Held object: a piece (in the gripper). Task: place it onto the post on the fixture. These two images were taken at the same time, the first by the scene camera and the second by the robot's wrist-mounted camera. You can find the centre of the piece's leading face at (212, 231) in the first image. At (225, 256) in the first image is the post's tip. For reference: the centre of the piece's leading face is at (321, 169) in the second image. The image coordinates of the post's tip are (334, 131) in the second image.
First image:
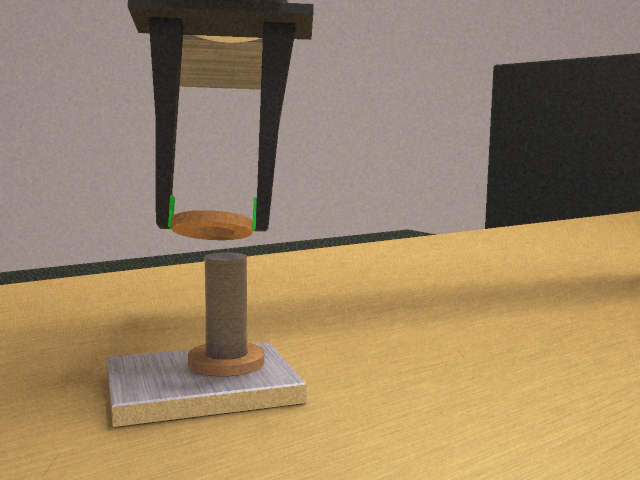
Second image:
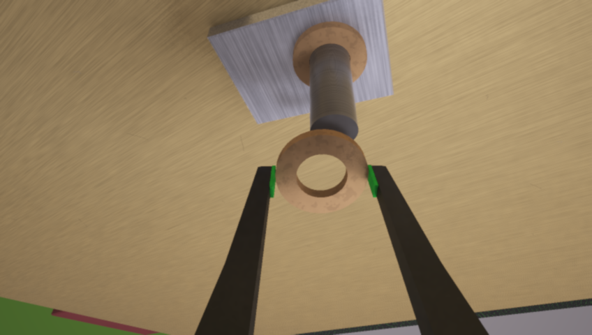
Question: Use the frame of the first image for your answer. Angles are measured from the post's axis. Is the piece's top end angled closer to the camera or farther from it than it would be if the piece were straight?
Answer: It's angled farther from the camera.
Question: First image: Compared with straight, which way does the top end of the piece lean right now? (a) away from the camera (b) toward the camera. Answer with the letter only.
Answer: a
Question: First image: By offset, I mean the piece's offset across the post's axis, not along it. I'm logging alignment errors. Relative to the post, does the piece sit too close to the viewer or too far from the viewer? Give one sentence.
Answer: It sits too close to the viewer.
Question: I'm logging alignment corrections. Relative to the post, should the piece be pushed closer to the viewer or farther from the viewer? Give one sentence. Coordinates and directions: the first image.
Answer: It should be pushed farther from the viewer.
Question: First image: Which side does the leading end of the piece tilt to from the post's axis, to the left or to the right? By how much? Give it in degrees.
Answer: Left, 3 deg
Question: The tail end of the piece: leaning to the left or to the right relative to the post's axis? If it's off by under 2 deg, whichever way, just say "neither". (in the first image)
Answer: Right
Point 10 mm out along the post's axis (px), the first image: (225, 234)
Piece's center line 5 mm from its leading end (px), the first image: (212, 220)
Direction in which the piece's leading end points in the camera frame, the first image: [-0.02, 0.98, -0.22]
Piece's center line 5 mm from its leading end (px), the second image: (321, 176)
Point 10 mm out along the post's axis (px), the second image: (335, 151)
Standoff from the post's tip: 12.8 mm
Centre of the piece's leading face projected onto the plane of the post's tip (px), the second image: (320, 145)
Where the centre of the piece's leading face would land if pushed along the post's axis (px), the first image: (212, 259)
